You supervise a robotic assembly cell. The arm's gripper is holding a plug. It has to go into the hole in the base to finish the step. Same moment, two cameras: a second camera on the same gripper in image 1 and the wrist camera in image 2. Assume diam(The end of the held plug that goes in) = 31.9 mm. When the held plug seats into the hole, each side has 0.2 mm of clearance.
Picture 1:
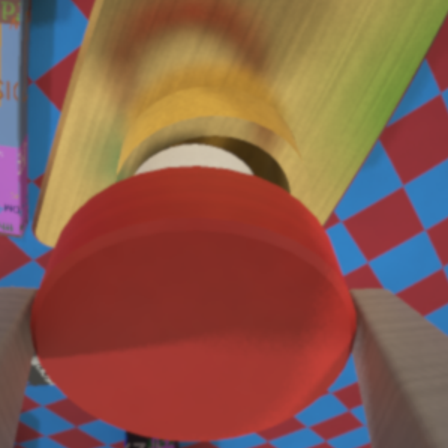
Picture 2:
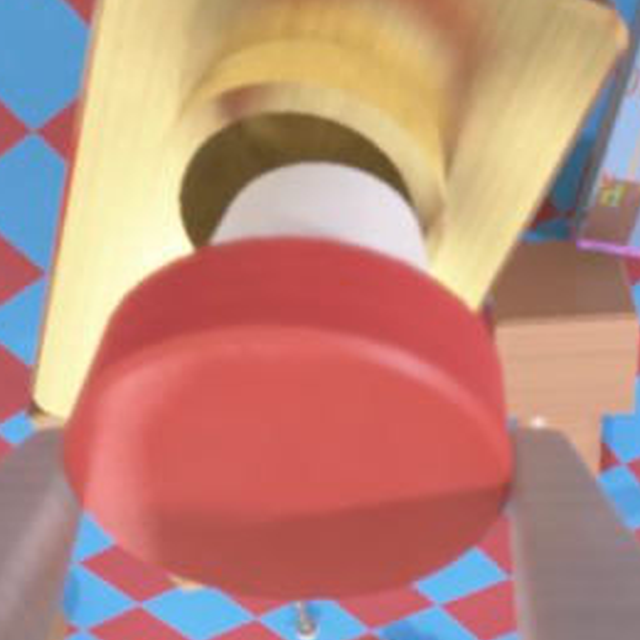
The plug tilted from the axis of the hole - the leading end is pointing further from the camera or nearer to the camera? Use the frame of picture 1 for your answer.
further

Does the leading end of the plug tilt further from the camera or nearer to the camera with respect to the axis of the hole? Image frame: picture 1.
further

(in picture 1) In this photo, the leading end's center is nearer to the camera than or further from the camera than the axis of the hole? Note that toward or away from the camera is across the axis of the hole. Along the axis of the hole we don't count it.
nearer
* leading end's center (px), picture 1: x=193, y=206
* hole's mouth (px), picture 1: x=212, y=205
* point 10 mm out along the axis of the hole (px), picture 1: x=215, y=237
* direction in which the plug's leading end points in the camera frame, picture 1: [0.01, -0.43, 0.90]
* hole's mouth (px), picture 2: x=296, y=218
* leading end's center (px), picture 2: x=323, y=245
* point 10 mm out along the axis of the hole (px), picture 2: x=285, y=261
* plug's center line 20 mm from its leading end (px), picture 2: x=308, y=354
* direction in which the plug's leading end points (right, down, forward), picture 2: [0.00, -0.64, 0.77]
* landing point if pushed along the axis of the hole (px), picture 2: x=325, y=232
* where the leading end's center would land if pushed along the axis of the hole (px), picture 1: x=193, y=196

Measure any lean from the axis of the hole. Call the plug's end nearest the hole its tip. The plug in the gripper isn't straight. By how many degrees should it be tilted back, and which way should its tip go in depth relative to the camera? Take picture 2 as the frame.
4.1°, tip away from the camera

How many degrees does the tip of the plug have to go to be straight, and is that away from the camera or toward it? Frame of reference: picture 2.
4.1°, away from the camera
